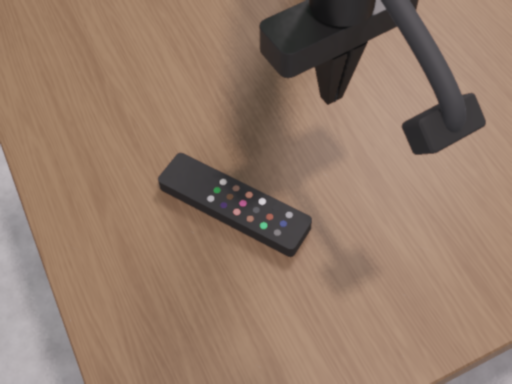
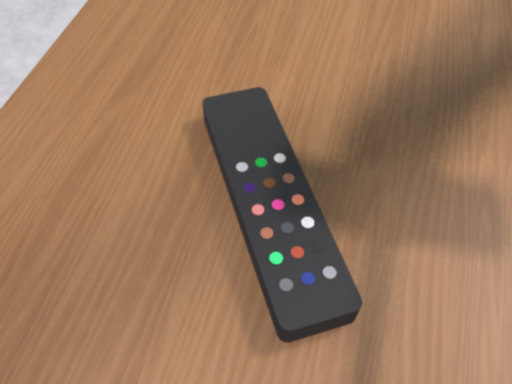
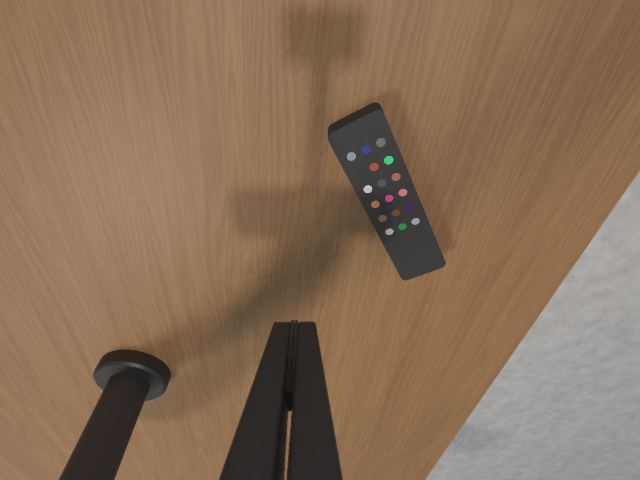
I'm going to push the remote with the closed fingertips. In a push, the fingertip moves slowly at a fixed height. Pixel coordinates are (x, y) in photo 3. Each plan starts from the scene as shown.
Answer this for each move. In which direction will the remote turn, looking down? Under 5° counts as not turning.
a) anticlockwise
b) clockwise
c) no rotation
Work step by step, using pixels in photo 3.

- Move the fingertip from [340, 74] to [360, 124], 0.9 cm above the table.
Center of mass: [392, 203]
The line of the push goes through the center of mass.
That leaves almost no lever to turn it.
Answer: c

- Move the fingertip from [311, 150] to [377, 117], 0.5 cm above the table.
Center of mass: [392, 203]
Looking along the push, its line passes 7.4 cm left of the center of mass.
Pushing on the left turns it clockwise.
Answer: b
